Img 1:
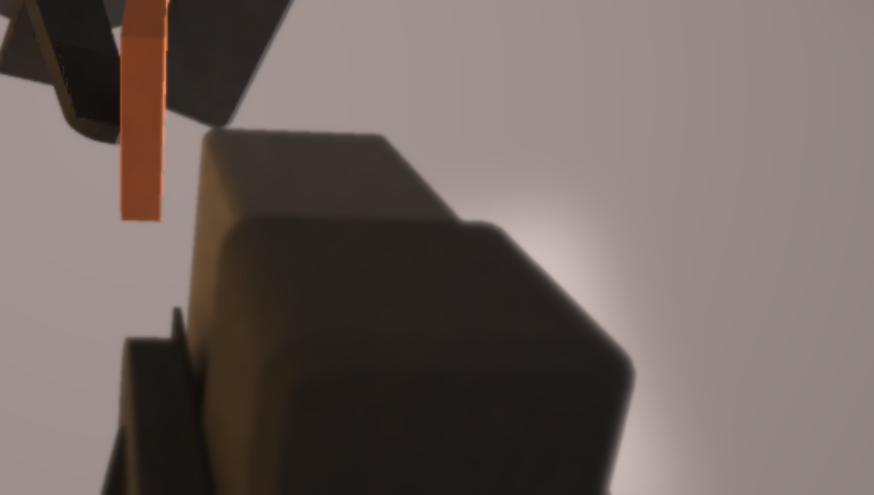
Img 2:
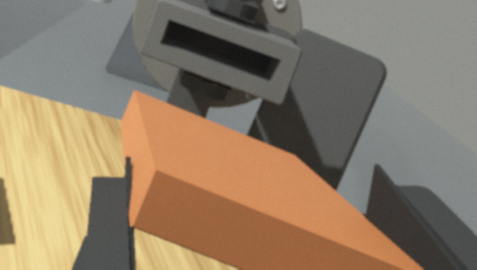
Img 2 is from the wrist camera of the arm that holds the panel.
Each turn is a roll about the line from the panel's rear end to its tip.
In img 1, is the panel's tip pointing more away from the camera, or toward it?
toward
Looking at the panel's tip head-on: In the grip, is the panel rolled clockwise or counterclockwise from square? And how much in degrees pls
counterclockwise, 20°
